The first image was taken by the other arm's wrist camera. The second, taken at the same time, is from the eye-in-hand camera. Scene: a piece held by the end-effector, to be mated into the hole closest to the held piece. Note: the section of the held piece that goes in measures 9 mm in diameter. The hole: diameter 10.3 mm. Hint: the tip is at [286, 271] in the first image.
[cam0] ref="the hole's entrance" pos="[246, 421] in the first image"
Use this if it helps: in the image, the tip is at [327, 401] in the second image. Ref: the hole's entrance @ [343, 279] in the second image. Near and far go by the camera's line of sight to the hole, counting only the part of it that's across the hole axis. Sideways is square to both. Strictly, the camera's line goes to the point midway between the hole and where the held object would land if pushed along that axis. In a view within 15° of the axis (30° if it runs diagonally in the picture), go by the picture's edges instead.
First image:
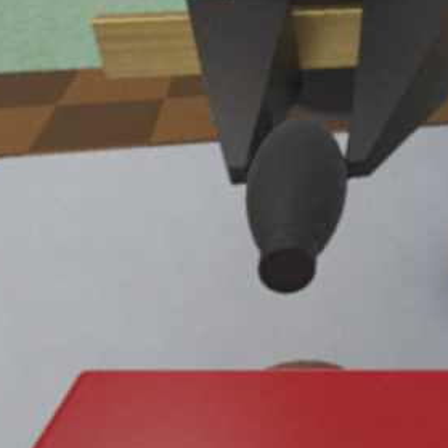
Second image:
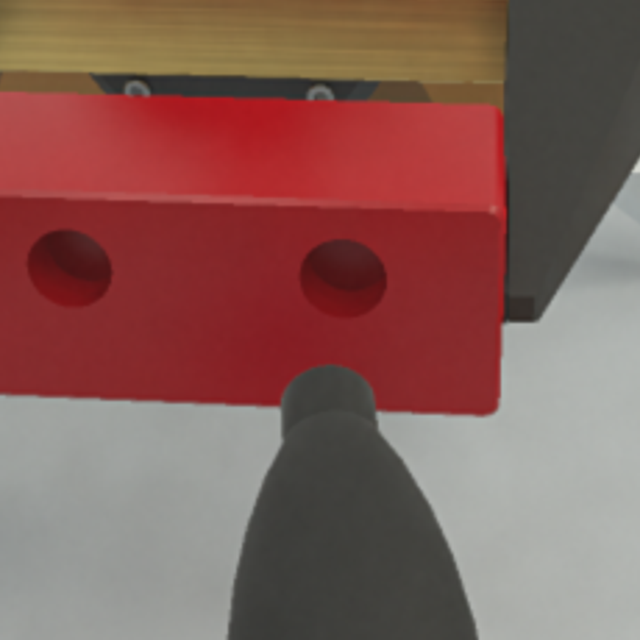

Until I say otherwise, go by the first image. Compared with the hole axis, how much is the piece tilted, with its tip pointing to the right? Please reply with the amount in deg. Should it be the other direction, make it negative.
7

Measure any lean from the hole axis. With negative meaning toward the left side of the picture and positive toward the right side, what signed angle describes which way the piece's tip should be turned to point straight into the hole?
-7°

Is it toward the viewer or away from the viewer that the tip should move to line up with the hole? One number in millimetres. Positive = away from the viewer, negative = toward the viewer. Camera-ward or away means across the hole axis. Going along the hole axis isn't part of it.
0

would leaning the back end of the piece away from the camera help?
no

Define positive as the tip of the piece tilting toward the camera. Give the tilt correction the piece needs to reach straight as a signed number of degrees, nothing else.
-11

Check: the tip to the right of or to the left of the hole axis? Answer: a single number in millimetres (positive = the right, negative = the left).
-2

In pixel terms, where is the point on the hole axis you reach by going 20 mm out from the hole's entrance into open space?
[286, 307]

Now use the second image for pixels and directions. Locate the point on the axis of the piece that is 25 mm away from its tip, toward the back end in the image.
[348, 610]

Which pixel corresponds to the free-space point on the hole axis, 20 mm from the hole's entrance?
[321, 369]

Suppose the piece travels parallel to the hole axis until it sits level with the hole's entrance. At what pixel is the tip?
[355, 272]

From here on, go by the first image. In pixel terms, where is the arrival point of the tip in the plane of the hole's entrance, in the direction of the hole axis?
[233, 416]

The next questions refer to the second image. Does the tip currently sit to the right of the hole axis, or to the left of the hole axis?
right

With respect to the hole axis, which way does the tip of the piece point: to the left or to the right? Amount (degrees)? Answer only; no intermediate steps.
left, 12°
